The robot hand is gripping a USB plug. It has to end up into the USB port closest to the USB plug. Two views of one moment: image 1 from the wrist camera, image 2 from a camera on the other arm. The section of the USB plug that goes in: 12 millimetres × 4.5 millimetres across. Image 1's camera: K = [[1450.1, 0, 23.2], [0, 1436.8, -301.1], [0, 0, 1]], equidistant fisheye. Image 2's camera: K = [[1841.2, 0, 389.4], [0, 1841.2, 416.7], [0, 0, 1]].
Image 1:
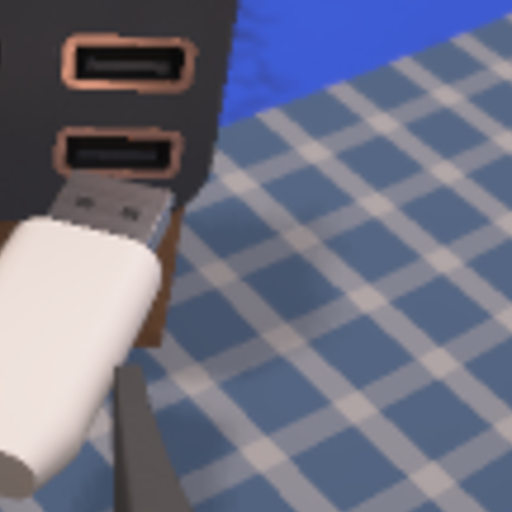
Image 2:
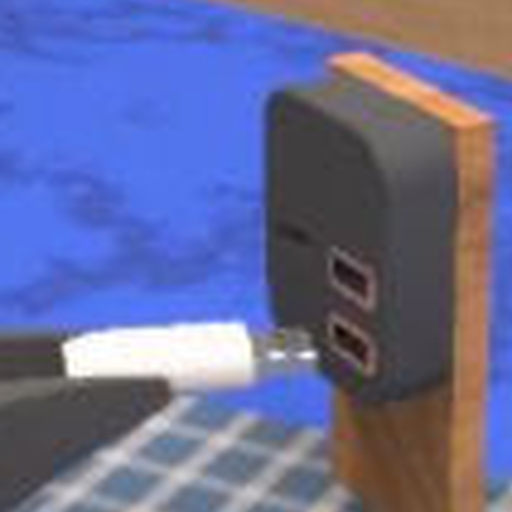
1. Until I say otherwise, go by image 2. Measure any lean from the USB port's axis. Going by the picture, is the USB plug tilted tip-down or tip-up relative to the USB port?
tip-down
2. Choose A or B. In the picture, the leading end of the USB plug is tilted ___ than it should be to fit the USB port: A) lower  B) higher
A
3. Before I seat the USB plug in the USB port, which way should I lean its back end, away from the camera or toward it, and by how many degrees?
Toward the camera, by 18 degrees.
